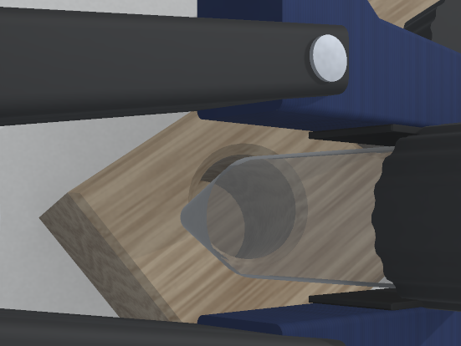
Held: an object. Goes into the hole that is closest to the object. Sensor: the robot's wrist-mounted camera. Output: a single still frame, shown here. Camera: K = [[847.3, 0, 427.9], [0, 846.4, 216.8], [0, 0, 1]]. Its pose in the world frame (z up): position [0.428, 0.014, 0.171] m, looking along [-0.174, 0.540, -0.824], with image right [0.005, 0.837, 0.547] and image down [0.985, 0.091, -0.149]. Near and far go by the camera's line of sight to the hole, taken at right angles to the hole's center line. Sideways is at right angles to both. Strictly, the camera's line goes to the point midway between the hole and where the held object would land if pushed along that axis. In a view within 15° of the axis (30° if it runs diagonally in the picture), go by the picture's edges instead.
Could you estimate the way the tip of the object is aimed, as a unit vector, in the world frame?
[-0.12, -0.30, -0.95]

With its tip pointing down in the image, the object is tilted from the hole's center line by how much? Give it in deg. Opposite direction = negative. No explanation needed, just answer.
-14

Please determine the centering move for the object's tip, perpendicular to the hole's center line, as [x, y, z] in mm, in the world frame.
[-5.3, 14.1, 0.0]

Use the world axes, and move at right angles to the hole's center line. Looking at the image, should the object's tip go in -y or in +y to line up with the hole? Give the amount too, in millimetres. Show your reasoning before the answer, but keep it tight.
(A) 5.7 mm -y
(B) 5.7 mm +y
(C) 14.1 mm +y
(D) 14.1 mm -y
Move down in the image ≈ 2.1 mm, along [0.88, 0.48, 0.00]
Move away from the camera ≈ 14.9 mm, along [-0.48, 0.88, 0.00]
y: 2.1 × 0.48 + 14.9 × 0.88 = 14.1 mm
Final answer: C

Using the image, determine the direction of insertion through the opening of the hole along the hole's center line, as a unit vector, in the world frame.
[0.00, 0.00, -1.00]

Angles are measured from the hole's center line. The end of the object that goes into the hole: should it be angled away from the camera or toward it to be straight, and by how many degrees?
Away from the camera, 12°

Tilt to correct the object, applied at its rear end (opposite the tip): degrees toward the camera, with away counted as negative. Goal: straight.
12°

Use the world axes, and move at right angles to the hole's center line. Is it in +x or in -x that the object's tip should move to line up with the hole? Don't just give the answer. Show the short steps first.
Move down in the image ≈ 2.1 mm, along [0.88, 0.48, 0.00]
Move away from the camera ≈ 14.9 mm, along [-0.48, 0.88, 0.00]
x: 2.1 × 0.88 + 14.9 × -0.48 = -5.3 mm
Final answer: -x

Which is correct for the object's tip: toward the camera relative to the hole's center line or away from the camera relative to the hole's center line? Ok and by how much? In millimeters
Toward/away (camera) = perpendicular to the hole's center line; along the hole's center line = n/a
14.9 mm toward

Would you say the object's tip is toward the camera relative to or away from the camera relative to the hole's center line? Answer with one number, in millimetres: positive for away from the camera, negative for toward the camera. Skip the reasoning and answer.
-14.9

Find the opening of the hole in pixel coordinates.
(250, 204)

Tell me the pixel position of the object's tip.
(192, 217)

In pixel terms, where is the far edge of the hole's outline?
(294, 185)

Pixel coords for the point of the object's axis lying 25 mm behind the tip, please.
(299, 217)

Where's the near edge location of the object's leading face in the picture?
(181, 222)

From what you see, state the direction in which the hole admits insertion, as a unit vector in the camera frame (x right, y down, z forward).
[-0.55, 0.15, 0.82]

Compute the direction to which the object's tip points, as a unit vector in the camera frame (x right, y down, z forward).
[-0.77, 0.00, 0.64]

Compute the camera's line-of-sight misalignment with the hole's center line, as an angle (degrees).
24

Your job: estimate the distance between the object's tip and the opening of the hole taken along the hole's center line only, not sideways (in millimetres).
11.7

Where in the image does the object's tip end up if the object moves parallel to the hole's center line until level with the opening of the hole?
(170, 227)
